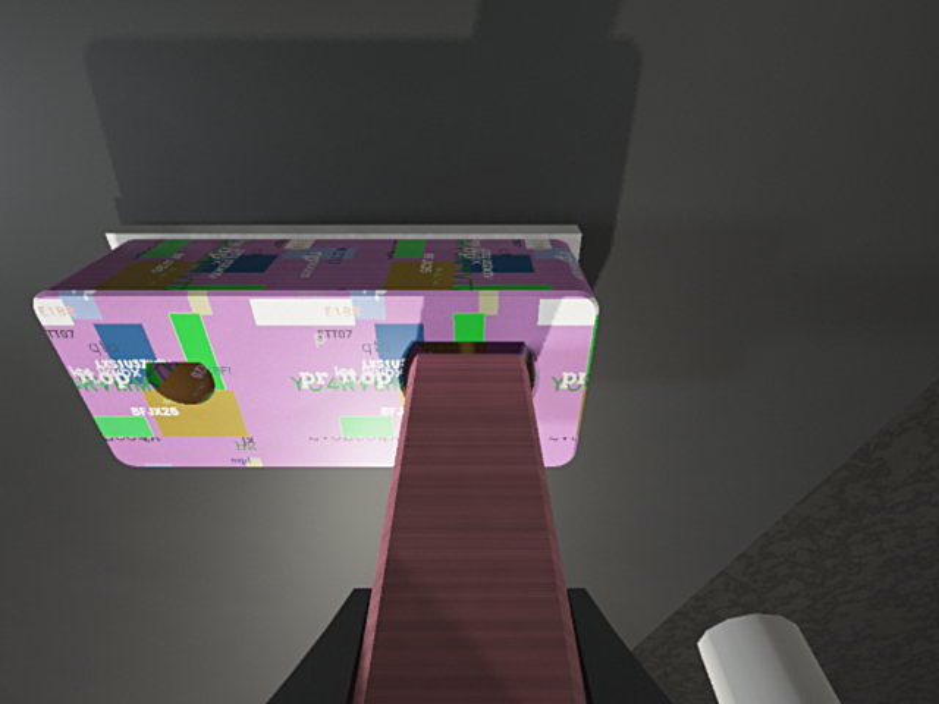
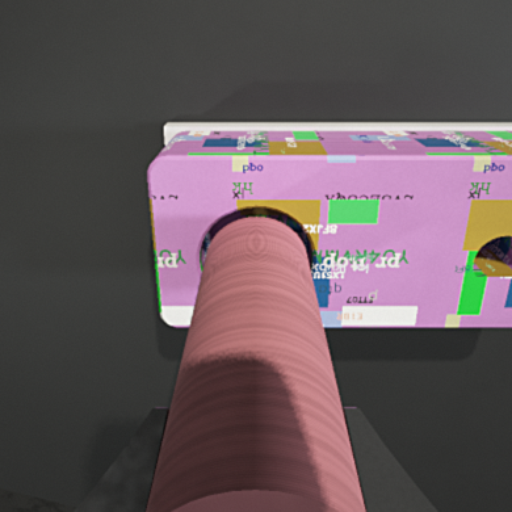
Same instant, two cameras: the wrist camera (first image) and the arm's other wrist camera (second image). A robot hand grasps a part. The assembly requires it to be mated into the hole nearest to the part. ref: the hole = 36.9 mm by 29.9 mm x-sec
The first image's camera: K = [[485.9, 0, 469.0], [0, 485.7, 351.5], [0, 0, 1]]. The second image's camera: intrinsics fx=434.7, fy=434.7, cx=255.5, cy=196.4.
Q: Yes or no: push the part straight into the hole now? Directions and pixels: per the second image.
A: Yes. It's lined up and straight, so guide it straight in.
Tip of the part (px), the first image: (468, 382)
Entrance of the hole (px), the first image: (469, 378)
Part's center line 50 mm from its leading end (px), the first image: (469, 544)
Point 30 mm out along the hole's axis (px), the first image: (469, 458)
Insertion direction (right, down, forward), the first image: [0.00, -0.55, 0.84]
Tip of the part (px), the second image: (256, 264)
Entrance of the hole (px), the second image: (256, 261)
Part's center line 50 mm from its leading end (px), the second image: (256, 379)
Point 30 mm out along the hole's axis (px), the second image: (256, 318)
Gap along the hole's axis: 1.5 mm
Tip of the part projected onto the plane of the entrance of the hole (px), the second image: (256, 261)
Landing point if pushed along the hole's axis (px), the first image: (468, 378)
